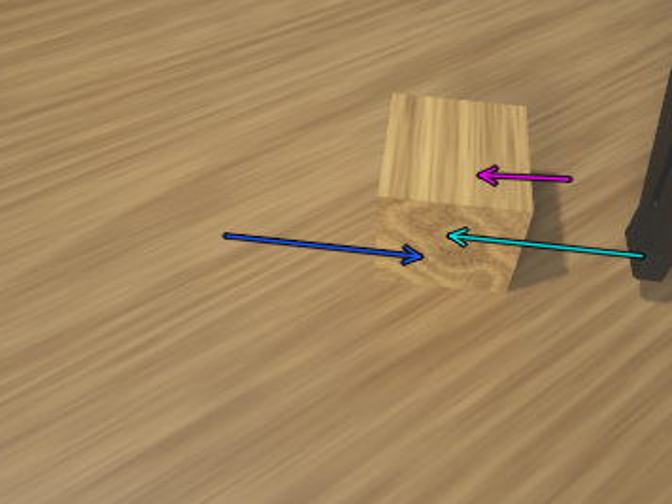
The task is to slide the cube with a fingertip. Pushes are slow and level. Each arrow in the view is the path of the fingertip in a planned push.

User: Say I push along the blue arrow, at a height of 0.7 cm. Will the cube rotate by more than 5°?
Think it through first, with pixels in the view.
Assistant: The push goes from (225, 235) to (419, 256).
In the view, it goes mostly right.
The center of mass is at (449, 193). Projected to the push's height, it's at (445, 218).
The push's line passes below the center of mass.
Pushing right, below the center of mass, turns it counterclockwise.
Answer: Yes
